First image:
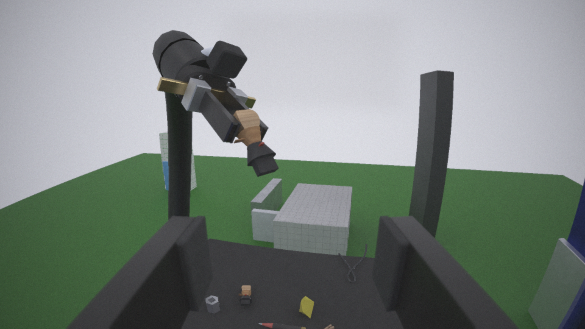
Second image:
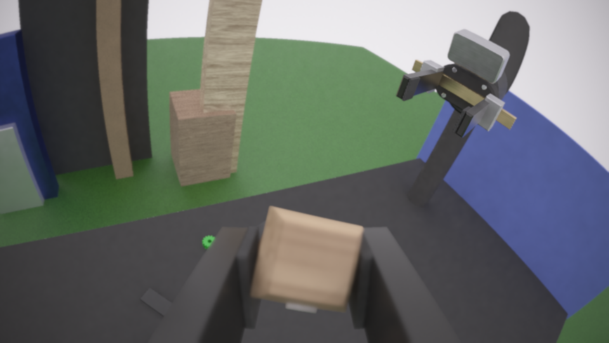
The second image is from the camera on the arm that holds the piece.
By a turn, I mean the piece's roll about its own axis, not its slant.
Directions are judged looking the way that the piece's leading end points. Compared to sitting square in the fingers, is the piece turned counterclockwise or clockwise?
Clockwise
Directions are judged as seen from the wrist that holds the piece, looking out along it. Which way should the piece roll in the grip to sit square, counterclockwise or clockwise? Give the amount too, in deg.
Counterclockwise, 12.1°
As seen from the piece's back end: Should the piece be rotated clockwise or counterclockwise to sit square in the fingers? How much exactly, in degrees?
Counterclockwise, 12.1°
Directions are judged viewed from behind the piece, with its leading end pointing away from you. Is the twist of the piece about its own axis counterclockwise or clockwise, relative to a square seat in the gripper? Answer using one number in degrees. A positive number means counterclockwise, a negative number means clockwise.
-12.1
